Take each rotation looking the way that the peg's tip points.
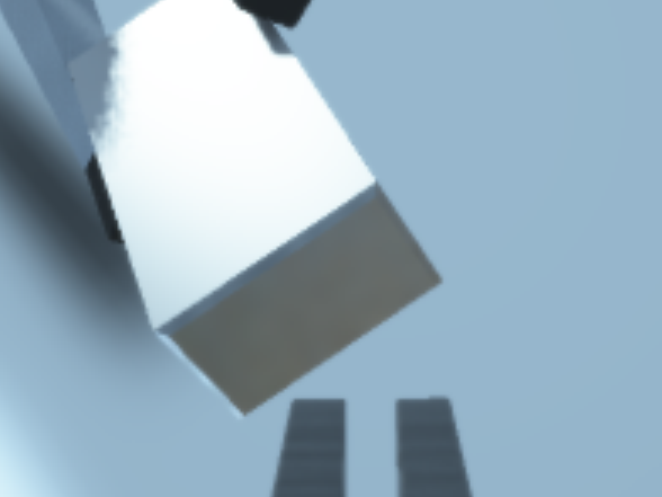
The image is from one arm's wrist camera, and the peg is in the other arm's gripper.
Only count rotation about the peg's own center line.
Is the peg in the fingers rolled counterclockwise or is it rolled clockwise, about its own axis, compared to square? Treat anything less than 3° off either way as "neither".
counterclockwise
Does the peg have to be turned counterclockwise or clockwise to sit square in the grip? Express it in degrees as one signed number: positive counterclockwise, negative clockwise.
-32
